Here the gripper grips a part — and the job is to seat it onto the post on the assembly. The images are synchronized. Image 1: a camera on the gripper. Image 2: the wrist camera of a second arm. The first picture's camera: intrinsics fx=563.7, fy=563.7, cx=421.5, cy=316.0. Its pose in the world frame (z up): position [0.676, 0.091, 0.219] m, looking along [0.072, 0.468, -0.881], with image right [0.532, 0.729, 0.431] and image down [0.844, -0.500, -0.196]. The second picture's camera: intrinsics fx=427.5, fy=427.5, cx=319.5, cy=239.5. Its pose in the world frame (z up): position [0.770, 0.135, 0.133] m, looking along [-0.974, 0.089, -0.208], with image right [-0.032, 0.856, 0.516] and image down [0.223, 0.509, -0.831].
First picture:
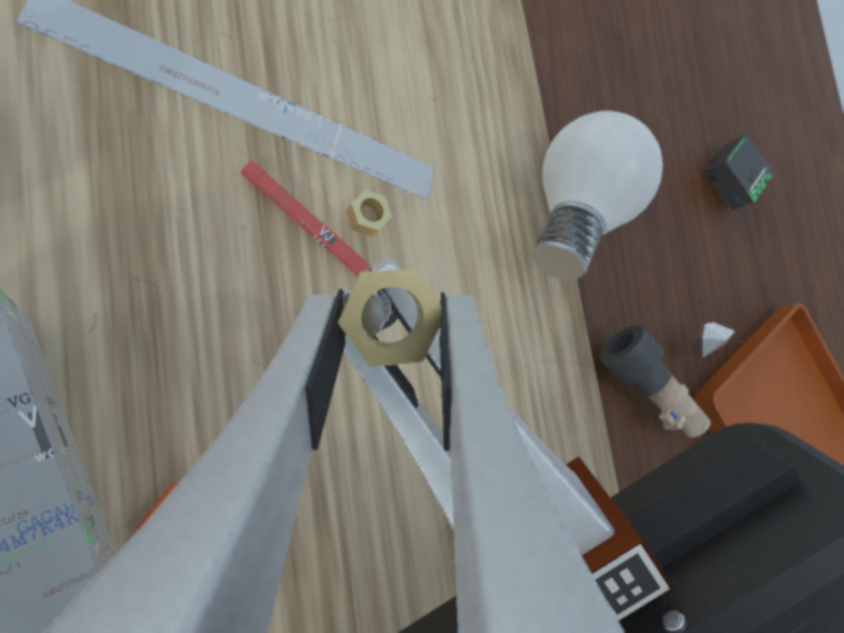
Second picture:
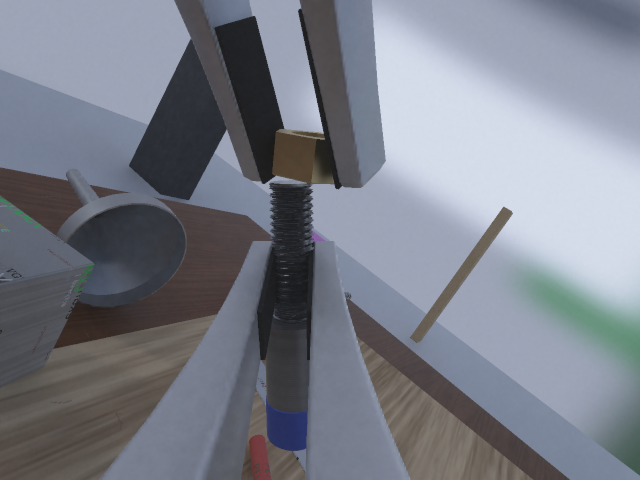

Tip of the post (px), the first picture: (360, 314)
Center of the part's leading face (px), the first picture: (388, 313)
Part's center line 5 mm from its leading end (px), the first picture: (391, 316)
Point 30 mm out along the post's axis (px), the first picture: (334, 333)
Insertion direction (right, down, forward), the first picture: [0.01, -0.09, 1.00]
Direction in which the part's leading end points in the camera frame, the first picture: [-0.15, -0.09, 0.98]
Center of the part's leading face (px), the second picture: (312, 176)
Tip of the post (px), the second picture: (291, 182)
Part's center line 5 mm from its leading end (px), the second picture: (315, 152)
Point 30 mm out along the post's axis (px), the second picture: (289, 33)
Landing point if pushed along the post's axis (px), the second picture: (312, 183)
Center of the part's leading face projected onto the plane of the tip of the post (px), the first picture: (389, 313)
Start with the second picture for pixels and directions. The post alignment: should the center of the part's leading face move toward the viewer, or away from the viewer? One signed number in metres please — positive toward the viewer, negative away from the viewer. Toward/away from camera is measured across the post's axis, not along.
-0.0031
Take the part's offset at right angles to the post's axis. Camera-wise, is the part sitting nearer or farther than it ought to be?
nearer
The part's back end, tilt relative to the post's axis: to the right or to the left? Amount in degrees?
7° right
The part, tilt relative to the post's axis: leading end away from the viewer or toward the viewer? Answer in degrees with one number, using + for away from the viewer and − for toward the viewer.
5
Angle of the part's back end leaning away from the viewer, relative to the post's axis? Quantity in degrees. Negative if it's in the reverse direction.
-5
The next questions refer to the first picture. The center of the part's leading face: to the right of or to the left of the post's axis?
Right
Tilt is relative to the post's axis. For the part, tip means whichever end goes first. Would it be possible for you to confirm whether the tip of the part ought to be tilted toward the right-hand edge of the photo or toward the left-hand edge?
It ought to be tilted toward the right-hand edge.
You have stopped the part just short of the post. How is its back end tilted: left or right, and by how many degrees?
Right, 9°
